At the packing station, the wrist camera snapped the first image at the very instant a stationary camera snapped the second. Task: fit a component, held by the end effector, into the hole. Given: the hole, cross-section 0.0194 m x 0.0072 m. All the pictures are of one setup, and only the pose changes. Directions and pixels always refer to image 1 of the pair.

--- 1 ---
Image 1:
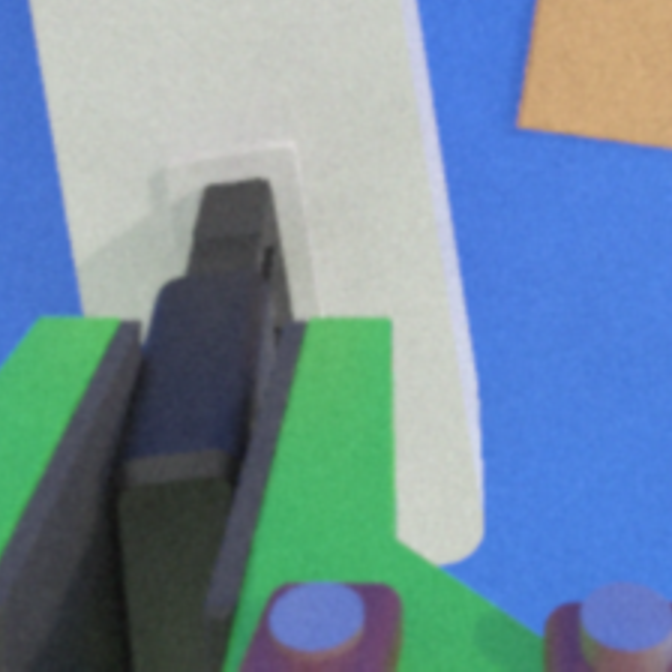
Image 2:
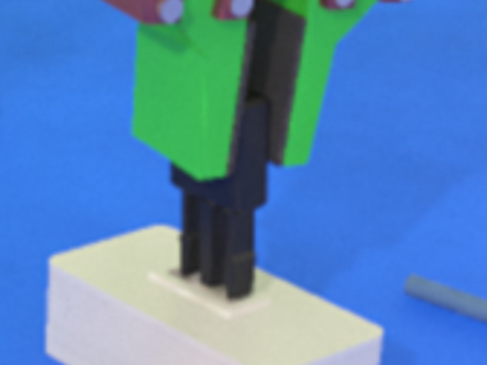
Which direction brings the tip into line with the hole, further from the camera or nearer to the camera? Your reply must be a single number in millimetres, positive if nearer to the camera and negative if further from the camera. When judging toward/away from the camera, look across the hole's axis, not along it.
-1.8
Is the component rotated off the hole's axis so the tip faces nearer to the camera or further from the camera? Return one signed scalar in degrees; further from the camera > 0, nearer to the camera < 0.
-2
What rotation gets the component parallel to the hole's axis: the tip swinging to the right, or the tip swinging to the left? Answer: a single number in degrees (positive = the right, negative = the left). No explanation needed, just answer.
3
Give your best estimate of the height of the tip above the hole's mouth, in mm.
0.7 mm

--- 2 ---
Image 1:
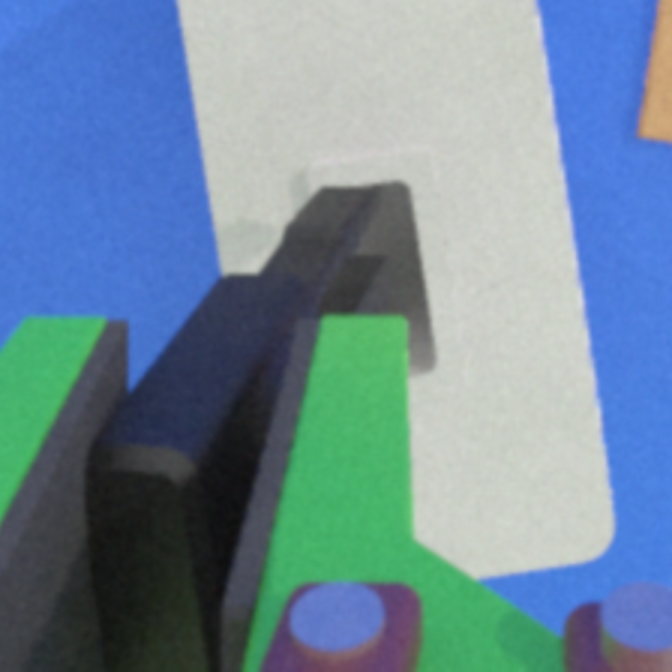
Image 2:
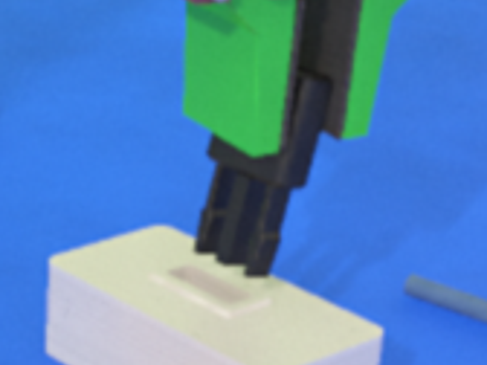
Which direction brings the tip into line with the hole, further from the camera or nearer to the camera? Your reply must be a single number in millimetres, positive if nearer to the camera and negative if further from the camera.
-3.4
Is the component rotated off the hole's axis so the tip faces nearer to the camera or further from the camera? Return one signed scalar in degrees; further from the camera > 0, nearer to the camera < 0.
-5
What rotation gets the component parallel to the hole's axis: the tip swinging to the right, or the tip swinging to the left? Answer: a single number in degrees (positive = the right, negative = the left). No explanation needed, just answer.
-14
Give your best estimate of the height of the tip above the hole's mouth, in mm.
5.3 mm

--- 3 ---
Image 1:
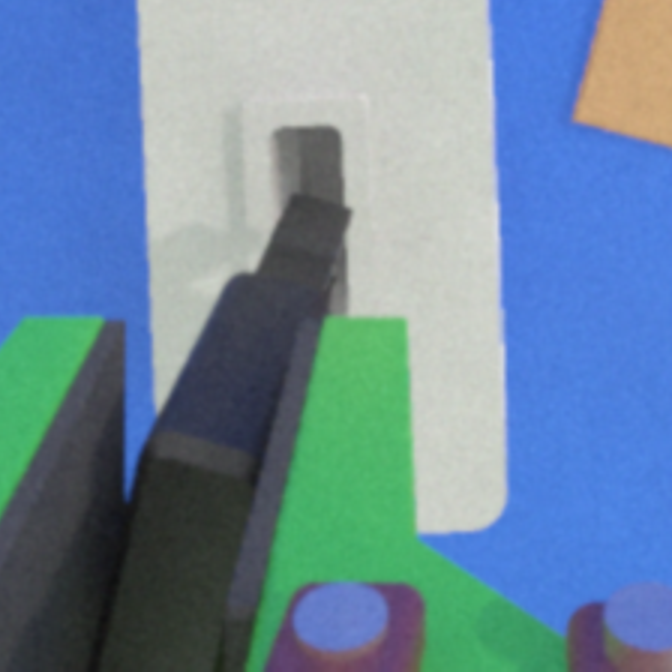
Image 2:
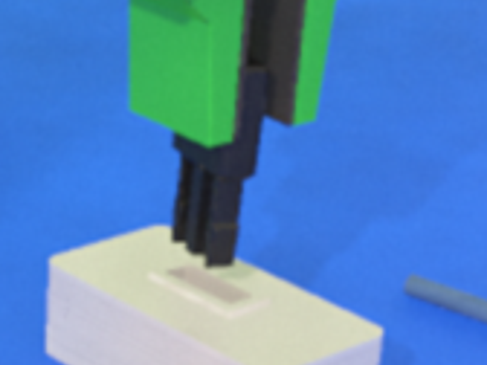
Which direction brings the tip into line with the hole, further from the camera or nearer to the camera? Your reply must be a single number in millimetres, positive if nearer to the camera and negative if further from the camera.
2.8
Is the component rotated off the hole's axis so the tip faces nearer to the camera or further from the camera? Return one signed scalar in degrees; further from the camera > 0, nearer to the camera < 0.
-2
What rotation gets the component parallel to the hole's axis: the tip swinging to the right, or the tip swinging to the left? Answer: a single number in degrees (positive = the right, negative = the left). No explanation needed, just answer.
-4
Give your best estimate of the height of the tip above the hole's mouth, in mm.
5.6 mm

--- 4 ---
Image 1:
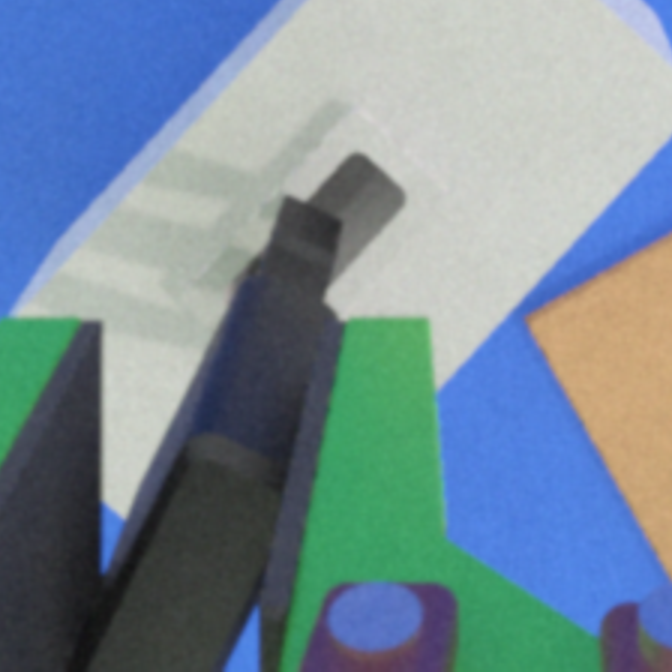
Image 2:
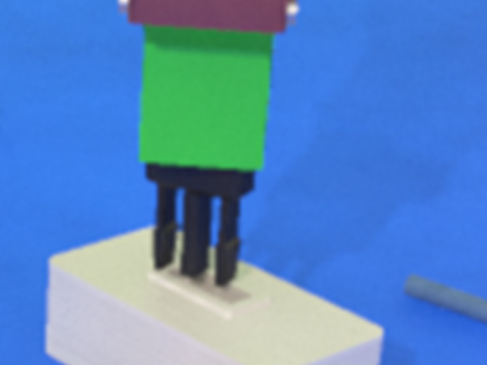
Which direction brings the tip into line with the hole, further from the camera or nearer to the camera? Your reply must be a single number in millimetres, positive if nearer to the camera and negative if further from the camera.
4.1
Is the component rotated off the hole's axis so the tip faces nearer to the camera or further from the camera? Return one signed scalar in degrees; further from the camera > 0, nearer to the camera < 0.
-2
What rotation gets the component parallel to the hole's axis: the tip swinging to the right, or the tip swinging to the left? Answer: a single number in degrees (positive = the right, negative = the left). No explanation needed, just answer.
0
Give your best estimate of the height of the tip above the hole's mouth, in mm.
0.4 mm
